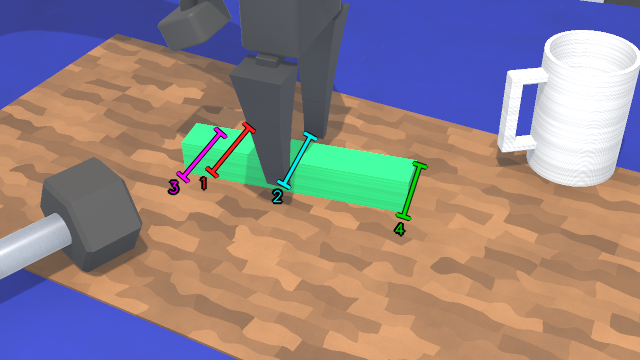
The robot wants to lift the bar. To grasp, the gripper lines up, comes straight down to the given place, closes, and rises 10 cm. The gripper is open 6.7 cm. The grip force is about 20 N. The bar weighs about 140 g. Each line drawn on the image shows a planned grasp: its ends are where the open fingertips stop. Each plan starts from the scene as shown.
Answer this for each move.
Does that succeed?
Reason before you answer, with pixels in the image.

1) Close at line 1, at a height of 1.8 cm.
Open fingertips: (212, 172) and (249, 127)
Way in: clear.
The fingers overlap it by 1.2 cm from their tips.
Width at the pads: 2.9 cm
Once gripped, the pads press on it head-on.
Weight: about 140 g
Center of mass: (297, 166), 5.8 cm horizontally from the middle of where it's gripped
The pads can hold that.
Answer: Yes.

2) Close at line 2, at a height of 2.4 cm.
Open fingertips: (283, 184) and (310, 136)
Way in: clear.
The fingers overlap it by 0.6 cm from their tips.
Width at the pads: 2.8 cm
Once gripped, the pads press on it head-on.
Weight: about 140 g
Center of mass: (297, 166), 0.1 cm horizontally from the middle of where it's gripped
The pads can hold that.
Answer: Yes.
